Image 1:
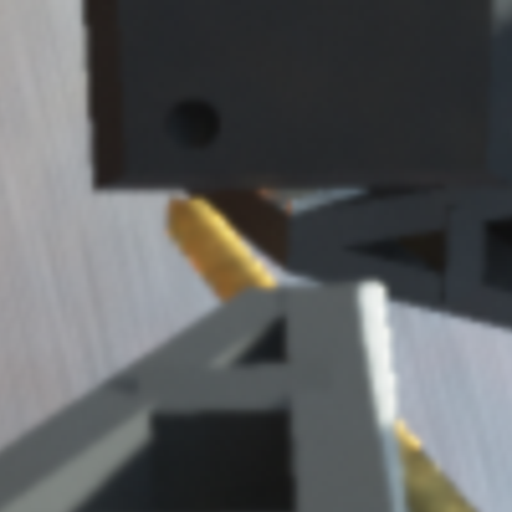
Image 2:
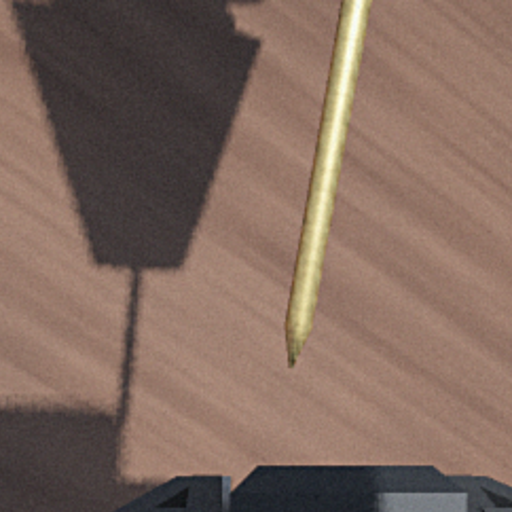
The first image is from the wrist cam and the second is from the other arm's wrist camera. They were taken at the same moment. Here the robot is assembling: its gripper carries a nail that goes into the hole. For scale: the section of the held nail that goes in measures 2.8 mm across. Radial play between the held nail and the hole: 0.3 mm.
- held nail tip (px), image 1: (171, 201)
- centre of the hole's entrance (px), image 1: (193, 124)
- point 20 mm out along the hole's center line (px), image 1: (188, 288)
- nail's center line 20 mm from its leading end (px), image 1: (272, 321)
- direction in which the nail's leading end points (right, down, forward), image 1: [-0.26, -0.36, 0.90]
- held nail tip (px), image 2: (290, 368)
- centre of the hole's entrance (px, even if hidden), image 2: (287, 470)
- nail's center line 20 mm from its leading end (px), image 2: (327, 165)
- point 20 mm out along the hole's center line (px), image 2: (288, 275)
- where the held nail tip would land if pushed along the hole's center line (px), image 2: (290, 470)
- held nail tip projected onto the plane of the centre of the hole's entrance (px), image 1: (175, 119)

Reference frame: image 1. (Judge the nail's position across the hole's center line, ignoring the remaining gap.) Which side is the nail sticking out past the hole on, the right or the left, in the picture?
left

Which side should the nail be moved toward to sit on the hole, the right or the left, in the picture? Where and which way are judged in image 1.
right

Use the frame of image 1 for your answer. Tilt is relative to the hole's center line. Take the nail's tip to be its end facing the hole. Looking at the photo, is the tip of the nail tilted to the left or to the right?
To the left.

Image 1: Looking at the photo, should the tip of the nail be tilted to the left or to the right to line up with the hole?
To the right.

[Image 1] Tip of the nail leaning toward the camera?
No

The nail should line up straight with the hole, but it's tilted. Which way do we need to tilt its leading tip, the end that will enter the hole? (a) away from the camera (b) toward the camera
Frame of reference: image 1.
b

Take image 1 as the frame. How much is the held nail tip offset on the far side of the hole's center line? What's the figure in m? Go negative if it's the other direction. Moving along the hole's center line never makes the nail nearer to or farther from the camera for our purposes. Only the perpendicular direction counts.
0.000

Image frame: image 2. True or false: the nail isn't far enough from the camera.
False

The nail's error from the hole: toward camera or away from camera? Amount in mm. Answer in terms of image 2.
Away from camera, 1 mm.

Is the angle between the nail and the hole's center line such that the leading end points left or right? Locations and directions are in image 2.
left

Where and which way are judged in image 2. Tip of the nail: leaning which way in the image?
Left

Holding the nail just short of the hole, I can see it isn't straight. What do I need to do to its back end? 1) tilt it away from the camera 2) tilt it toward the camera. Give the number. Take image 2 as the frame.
1

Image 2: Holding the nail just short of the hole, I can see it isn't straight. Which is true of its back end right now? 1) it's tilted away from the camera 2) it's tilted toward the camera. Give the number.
2
